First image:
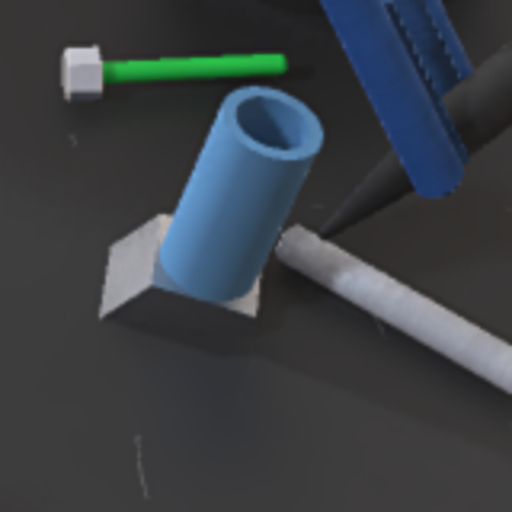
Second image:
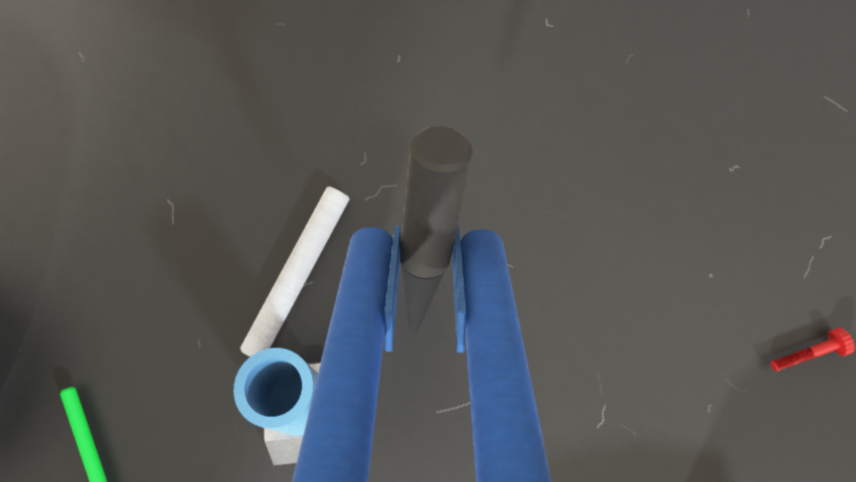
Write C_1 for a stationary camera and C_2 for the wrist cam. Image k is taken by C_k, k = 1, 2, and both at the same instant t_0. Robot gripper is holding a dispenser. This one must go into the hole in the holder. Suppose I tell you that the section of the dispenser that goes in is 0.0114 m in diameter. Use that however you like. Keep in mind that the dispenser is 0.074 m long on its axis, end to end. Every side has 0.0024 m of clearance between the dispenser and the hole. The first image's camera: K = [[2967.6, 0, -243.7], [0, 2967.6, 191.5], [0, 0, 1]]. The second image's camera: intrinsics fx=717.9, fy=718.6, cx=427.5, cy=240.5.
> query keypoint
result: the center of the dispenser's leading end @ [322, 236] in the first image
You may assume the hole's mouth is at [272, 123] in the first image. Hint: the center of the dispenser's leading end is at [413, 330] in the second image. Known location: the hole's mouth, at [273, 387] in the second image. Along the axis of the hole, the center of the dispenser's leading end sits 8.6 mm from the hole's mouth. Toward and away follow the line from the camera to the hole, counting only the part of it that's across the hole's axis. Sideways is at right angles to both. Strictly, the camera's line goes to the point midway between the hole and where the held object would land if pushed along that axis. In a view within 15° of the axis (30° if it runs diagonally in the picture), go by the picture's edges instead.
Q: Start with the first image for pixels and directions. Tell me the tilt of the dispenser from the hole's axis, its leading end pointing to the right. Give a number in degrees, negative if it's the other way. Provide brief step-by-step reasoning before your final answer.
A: Leading end at [322, 236]
50 mm back along its center line: [484, 105]
If it were straight, that would be at [412, 51]
The difference has a component of 87.8 px to the right
At about 5.43 px/mm, that's 87.8 / 5.43 = 16.2 mm
Its rear end leans asin(16.2 / 50) = 19° that way, so its leading end points to the left
Answer: -19
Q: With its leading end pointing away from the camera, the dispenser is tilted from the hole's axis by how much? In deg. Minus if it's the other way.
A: 3
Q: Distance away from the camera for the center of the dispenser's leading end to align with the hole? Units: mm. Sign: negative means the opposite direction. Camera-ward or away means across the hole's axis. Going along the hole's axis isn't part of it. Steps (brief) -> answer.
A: The first image: leading end at [322, 236], hole at [272, 123]
The second image: leading end at [413, 330], hole at [273, 387]
Let g be the gap along the axis, d the offset away from the first image's camera, and s the offset to the right in the first image
s ≈ 19.0 mm
In the first image it looks -16.7 mm out along the axis: 0.79 g + 0.62 d - 0.01 s = -16.7
In the second image it looks -25.7 mm out along the axis: 0.22 g + 0.91 d + 0.35 s = -25.7
Solving: g = 8.6 mm, d = -37.6 mm
Answer: 37.6
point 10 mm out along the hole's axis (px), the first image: [287, 88]
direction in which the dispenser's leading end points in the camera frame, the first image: [-0.47, 0.50, 0.73]
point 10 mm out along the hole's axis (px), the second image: [265, 383]
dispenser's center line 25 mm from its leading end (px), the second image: [421, 281]
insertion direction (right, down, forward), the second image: [-0.01, 0.30, 0.95]
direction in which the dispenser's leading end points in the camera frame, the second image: [-0.09, 0.59, 0.80]
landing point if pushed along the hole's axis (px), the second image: [414, 335]
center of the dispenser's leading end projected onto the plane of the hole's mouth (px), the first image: [308, 266]
